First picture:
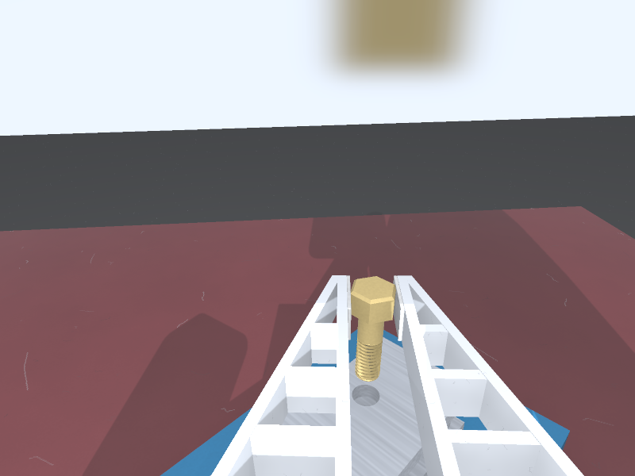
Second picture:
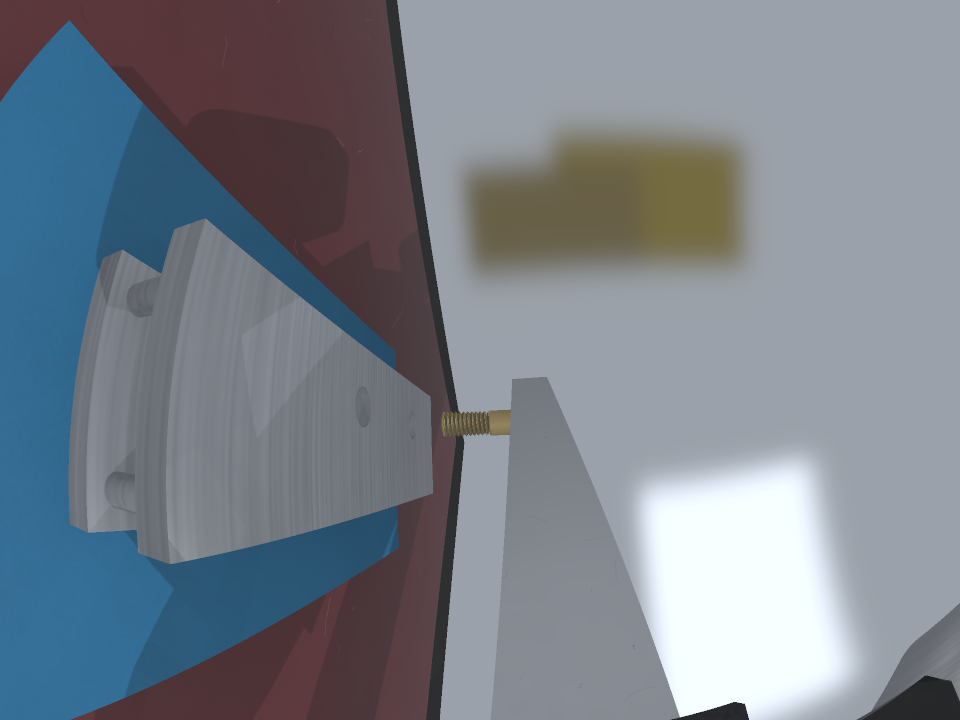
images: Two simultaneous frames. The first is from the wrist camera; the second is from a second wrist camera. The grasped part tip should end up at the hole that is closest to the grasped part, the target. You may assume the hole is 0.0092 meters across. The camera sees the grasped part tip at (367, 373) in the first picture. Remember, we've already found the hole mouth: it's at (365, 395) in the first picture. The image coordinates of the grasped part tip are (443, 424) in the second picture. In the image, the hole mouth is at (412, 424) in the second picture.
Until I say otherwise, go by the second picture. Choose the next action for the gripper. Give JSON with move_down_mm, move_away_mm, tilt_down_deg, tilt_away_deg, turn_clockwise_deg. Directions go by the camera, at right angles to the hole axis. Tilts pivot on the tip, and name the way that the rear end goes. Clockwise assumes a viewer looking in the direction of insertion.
{"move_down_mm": -0.2, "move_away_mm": 0.1, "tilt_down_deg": -1, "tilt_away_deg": -1, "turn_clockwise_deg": 0}
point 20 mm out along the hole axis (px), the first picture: (368, 348)
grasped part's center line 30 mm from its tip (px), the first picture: (373, 295)
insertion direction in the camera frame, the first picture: [0.02, 0.89, 0.45]
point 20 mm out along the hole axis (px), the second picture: (475, 422)
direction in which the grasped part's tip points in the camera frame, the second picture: [-1.00, 0.05, 0.08]
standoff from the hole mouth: 10 mm
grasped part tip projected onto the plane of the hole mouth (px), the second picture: (412, 425)
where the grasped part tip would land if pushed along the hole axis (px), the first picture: (366, 395)
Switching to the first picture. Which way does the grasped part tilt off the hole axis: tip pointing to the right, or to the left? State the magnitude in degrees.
left, 1°
